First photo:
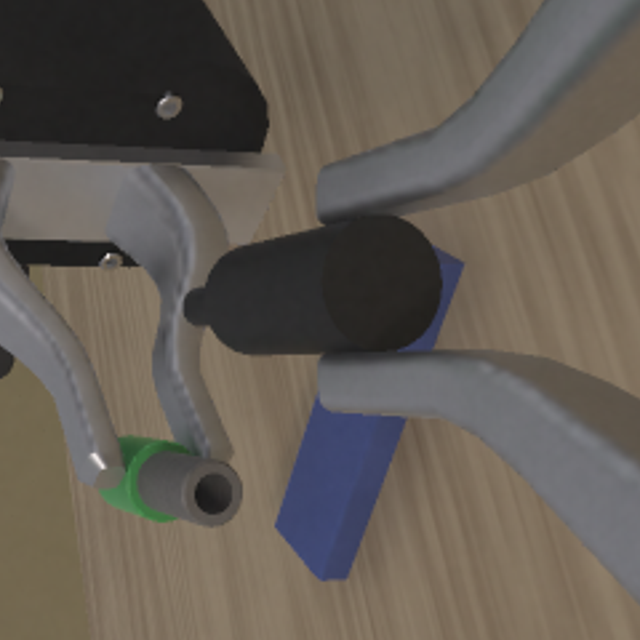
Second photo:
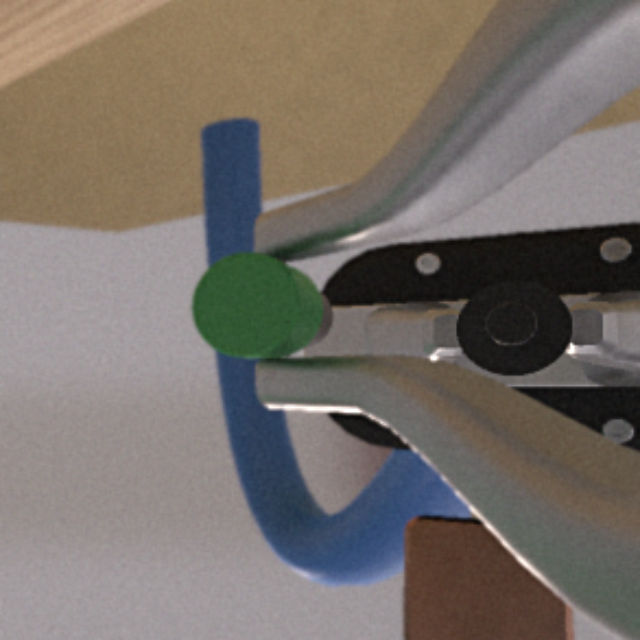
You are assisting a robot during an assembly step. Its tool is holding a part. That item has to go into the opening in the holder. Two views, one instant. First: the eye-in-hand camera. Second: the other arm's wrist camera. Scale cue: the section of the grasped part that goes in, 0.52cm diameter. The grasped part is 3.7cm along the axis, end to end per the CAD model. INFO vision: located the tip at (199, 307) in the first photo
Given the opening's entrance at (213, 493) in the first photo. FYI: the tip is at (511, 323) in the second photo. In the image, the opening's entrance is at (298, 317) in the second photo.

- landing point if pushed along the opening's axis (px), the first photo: (199, 307)
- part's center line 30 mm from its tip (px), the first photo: (338, 288)
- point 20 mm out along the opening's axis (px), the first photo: (300, 515)
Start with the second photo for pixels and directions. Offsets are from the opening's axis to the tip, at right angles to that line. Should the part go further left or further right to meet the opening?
left
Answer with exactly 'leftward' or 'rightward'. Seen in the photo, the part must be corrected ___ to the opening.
leftward
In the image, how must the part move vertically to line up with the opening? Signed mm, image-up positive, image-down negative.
+1.6 mm
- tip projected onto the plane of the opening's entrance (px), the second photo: (511, 323)
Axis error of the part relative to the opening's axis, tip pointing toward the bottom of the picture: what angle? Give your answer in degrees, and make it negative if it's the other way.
0
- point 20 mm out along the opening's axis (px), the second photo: (327, 324)
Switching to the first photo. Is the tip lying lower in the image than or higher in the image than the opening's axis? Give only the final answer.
higher
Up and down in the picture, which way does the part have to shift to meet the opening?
Down
